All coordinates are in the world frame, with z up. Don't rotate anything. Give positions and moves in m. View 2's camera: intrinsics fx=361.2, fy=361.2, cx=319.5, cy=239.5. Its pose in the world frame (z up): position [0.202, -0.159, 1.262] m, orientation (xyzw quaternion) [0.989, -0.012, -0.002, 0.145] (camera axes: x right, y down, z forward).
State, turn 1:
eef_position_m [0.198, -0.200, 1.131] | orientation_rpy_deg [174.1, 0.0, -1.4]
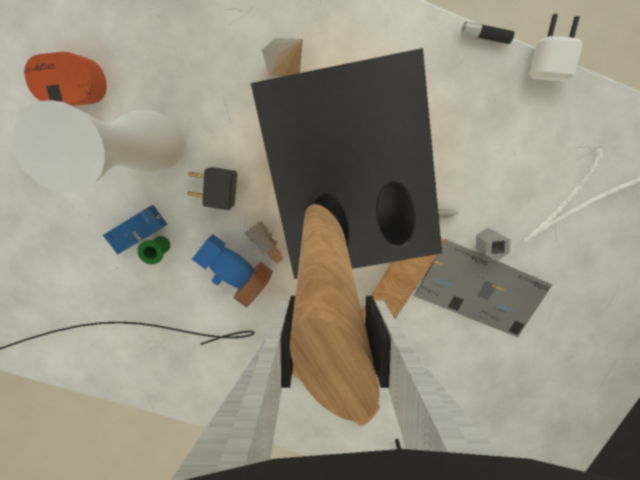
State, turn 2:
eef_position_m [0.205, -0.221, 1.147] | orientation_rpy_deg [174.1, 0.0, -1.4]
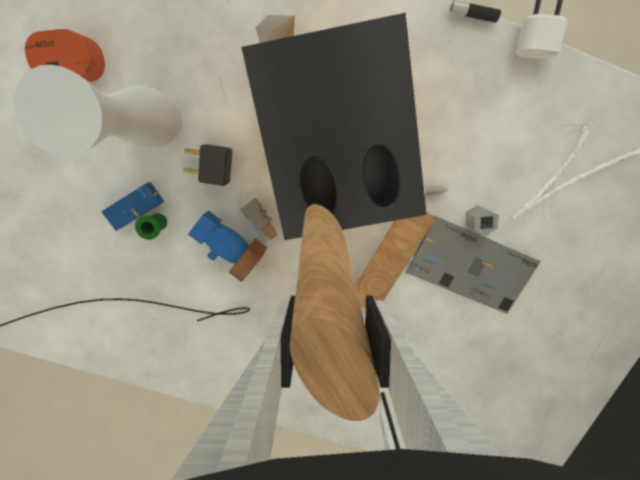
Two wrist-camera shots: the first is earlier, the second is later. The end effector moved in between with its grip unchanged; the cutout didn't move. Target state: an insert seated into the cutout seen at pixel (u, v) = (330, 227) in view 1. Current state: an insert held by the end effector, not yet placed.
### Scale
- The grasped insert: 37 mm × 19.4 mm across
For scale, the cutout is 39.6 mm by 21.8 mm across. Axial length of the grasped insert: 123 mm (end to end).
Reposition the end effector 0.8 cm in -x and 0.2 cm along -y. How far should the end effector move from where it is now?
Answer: [-0.008, -0.002, 0.000]
